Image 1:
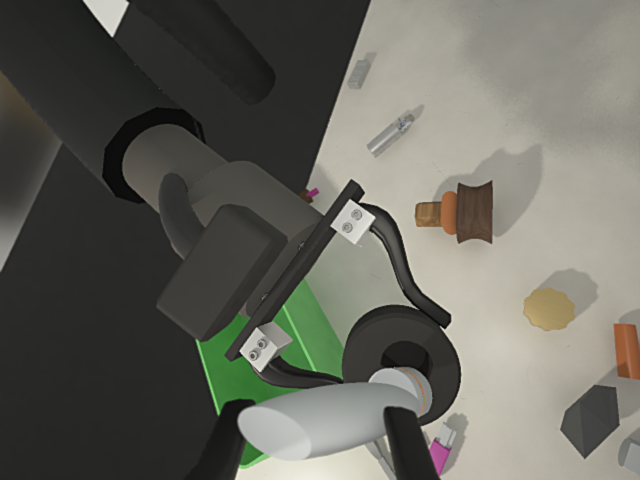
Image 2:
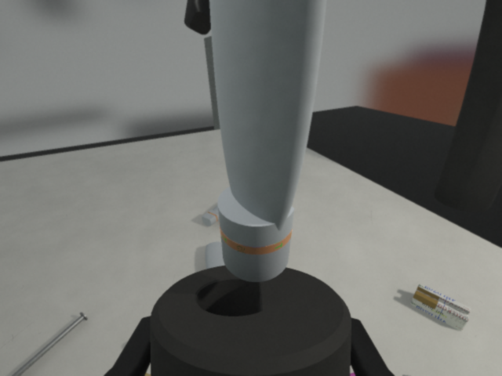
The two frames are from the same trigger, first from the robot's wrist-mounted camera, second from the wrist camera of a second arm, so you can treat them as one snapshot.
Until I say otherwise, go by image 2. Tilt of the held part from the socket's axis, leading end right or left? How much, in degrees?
Right, 1°
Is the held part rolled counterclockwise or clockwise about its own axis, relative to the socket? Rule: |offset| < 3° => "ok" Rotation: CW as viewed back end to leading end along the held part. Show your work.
Across its leading end, its midline runs from (234, 266) to (274, 244)
Matched to the socket, that would run from (231, 255) to (280, 255)
So it's rolled about 35° counterclockwise
Final answer: Counterclockwise
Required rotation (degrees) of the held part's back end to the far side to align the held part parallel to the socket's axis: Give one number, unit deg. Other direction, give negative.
31
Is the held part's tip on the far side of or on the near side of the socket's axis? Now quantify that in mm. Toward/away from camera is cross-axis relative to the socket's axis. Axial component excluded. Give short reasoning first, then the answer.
Image 2: leading end at (255, 255), socket at (235, 293)
Image 1: leading end at (408, 392), socket at (406, 365)
Let g be the gap along the axis, d the offset away from image 2's camera, and s the offset to the right in image 2
s ≈ 5.9 mm
In image 2 it looks 10.6 mm out along the axis: 0.9 g + 0.44 d - 0.02 s = 10.6
In image 1 it looks -1.8 mm across the axis (right is positive): 0.65 d - 0.76 s = -1.8
Solving: g = 9.9 mm, d = 4.1 mm
Final answer: Far side, 4.1 mm
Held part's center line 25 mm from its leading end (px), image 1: (386, 398)
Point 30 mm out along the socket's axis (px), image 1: (415, 400)
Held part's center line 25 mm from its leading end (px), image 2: (256, 186)
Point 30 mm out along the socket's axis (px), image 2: (236, 190)
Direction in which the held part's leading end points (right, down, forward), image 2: [0.00, 0.84, 0.55]
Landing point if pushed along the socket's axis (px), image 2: (255, 287)
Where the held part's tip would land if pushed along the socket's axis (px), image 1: (406, 381)
